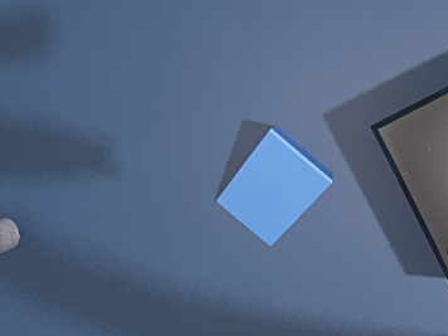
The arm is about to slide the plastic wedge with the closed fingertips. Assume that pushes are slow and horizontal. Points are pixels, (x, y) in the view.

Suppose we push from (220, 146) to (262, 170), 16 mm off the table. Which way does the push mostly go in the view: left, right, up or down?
right

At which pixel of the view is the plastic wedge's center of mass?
(280, 179)

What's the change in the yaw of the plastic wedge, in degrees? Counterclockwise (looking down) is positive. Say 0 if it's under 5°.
0
